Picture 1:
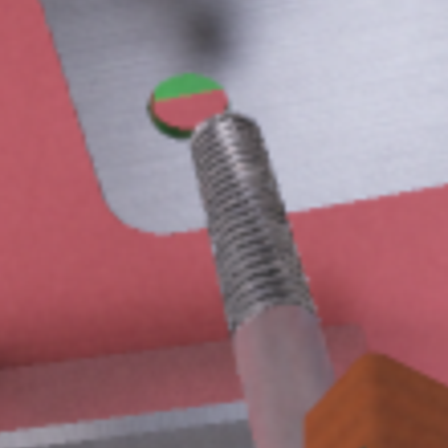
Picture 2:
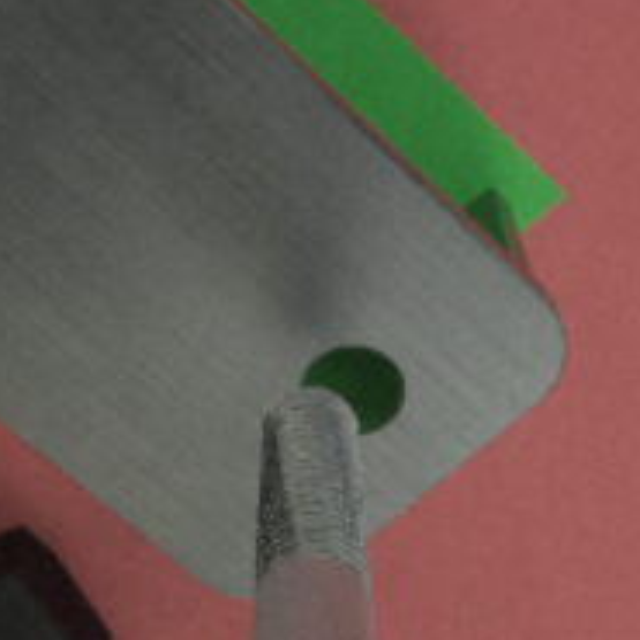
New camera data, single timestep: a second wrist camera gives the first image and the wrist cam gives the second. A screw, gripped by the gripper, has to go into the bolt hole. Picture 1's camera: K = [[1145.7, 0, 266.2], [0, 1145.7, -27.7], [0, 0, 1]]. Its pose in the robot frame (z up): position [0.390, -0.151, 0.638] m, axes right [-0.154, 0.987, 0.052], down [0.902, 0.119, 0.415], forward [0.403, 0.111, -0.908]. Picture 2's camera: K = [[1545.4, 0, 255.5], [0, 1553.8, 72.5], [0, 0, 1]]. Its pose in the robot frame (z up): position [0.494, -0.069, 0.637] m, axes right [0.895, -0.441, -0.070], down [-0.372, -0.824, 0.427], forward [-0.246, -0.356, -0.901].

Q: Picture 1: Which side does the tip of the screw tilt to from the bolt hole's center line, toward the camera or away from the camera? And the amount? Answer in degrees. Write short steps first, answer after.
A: Tip at (225, 138)
30 mm back along its center line: (286, 374)
If it were straight, that would be at (238, 361)
The difference has a component of 19.5 px away from the camera
At about 8.47 px/mm, that's 19.5 / 8.47 = 2.3 mm
Its tail end leans asin(2.3 / 30) = 4° that way, so its tip points toward the camera
Final answer: Toward, 4°
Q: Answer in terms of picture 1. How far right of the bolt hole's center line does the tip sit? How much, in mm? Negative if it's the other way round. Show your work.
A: Tip at (225, 138), bolt hole at (188, 108)
Gap along the axis ≈ 8.6 mm
Pushed straight in, it lands at (222, 92)
Its miss has a component of 34.6 px right
Scale that way ≈ 8.92 px/mm
Offset = 34.6 / 8.92 = 3.9 mm
Final answer: 3.9
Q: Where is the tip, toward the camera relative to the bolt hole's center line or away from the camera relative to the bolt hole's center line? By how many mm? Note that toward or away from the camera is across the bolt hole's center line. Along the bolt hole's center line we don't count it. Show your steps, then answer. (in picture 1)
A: Picture 1: tip at (225, 138), bolt hole at (188, 108)
Picture 2: tip at (310, 429), bolt hole at (352, 391)
Let g be the gap along the axis, d the offset away from picture 1's camera, and s the offset to the right in picture 1
s ≈ 3.9 mm
In picture 1 it looks 3.3 mm out along the axis: 0.58 g + 0.81 d - 0.02 s = 3.3
In picture 2 it looks 2.8 mm out along the axis: 0.56 g - 0.42 d - 0.72 s = 2.8
Solving: g = 8.6 mm, d = -2.0 mm
Final answer: Toward, 2.0 mm
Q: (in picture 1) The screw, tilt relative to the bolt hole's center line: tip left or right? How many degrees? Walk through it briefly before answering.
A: Tip at (225, 138)
30 mm back along its center line: (286, 374)
If it were straight, that would be at (238, 361)
The difference has a component of 48.7 px right
At about 11.99 px/mm, that's 48.7 / 11.99 = 4.1 mm
Its tail end leans asin(4.1 / 30) = 8° that way, so its tip points left
Final answer: Left, 8°
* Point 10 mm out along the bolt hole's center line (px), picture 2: (357, 461)
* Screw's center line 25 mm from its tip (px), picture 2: (312, 601)
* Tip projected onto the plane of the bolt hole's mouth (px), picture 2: (308, 371)
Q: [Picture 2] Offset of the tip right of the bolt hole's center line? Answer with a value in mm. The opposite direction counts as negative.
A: -3.7
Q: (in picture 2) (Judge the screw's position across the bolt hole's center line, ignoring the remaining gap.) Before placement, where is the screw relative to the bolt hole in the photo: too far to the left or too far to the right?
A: It's too far to the left.
